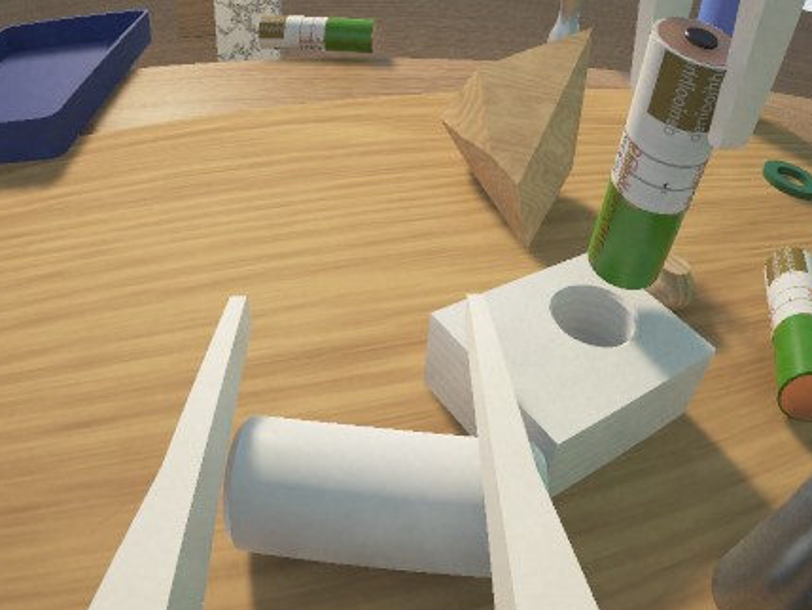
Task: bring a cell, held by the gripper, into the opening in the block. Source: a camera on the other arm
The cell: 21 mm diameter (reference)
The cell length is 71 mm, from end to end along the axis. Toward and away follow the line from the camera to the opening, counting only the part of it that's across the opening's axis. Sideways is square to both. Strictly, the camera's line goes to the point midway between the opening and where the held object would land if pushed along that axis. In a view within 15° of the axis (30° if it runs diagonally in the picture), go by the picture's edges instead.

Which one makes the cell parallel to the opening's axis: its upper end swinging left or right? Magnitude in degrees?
Left, 3 degrees
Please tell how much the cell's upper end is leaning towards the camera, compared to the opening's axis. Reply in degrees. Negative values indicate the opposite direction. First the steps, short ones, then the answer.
If it were straight, the cell would be seen about 57° from end-on
It's seen about 45° from end-on
Its upper end leans 57 - 45 = 12° closer to the camera, so its tip points farther from the camera
Answer: 12
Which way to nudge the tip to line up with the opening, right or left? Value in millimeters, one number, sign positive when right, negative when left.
-3.1
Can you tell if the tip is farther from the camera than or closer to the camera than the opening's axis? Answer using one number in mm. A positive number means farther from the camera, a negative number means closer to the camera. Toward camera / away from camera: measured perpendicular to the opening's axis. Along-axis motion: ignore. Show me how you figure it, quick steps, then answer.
Tip at (623, 261), opening at (595, 314)
Gap along the axis ≈ 9.8 mm
Pushed straight in, it lands at (615, 288)
Its miss has a component of 30.5 px farther from the camera
Scale that way ≈ 2.15 px/mm
Offset = 30.5 / 2.15 = 14.2 mm
Answer: 14.2
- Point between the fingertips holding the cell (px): (685, 117)
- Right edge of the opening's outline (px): (635, 328)
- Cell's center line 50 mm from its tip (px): (676, 115)
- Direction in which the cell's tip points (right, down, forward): [-0.01, 0.56, 0.83]
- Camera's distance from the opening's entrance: 18.3 cm
